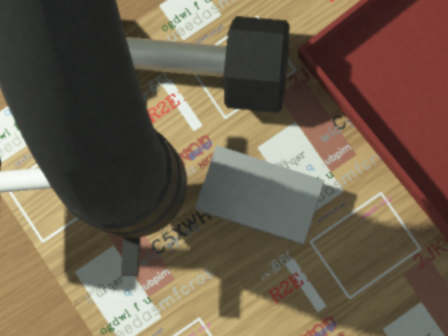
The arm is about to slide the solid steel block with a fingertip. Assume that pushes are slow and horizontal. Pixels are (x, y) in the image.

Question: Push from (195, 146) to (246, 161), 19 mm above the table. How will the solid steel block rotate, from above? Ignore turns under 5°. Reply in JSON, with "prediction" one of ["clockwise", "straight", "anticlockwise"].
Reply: {"prediction": "clockwise"}
